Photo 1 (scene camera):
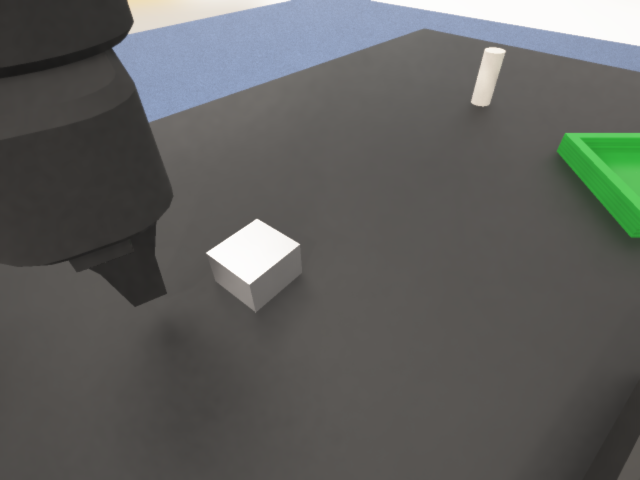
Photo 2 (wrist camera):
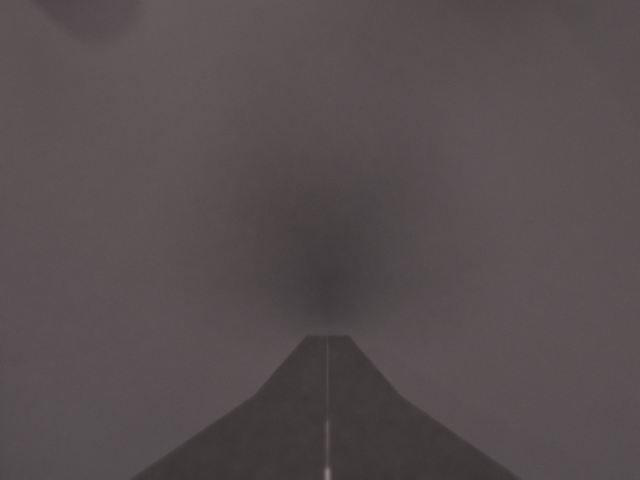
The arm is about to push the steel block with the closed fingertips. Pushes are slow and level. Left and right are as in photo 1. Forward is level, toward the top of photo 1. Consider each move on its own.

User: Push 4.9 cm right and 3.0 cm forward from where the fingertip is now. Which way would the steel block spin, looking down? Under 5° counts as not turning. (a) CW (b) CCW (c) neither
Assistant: a

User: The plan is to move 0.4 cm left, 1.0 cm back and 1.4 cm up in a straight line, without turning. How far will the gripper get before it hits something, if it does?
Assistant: All the way

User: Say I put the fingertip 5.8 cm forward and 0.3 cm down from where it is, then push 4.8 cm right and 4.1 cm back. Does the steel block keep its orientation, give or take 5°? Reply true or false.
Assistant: false

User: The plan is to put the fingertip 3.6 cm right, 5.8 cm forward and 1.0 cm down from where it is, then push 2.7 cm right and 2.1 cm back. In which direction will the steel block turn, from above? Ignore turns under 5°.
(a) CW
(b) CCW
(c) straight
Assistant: a

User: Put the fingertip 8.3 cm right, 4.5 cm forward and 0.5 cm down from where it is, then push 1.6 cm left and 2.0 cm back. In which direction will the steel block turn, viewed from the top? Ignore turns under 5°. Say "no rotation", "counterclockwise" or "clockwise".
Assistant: clockwise

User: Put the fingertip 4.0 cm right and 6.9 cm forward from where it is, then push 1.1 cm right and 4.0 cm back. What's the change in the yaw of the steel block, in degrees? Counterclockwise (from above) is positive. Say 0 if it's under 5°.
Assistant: -19

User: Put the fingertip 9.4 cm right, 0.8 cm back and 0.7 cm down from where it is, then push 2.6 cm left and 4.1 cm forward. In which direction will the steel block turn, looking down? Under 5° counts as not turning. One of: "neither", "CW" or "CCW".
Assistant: CCW

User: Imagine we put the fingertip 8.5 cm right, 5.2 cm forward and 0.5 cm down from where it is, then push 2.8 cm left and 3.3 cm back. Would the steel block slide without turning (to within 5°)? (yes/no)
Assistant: no

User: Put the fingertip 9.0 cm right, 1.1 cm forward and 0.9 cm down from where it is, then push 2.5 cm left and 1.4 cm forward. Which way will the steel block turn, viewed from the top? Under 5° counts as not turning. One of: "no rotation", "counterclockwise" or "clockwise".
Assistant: counterclockwise

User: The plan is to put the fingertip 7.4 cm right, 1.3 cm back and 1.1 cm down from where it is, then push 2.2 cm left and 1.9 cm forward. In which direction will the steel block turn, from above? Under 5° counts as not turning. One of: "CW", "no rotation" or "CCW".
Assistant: CW

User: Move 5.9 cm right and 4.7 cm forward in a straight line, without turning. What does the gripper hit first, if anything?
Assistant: The steel block
